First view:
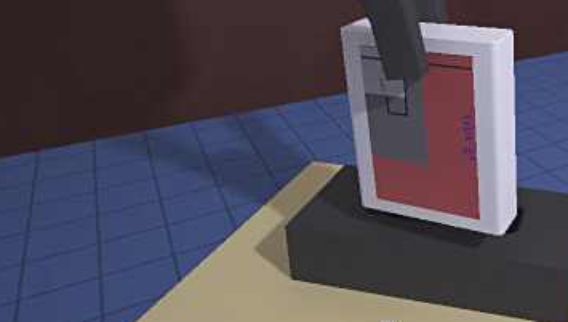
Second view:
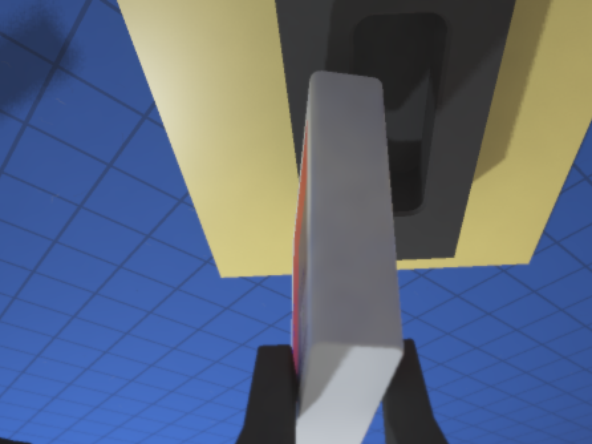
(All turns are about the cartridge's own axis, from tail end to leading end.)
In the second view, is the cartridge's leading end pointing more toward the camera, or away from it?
Away

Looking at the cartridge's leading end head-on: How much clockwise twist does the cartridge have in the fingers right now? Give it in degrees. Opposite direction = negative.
-10.1

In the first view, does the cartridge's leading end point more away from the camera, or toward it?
Away
